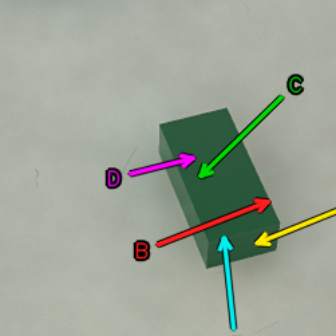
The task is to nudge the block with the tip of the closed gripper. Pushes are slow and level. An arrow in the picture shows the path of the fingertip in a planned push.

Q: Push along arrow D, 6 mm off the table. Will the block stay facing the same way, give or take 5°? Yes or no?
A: No

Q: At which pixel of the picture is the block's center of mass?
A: [217, 186]

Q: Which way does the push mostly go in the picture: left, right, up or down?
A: right
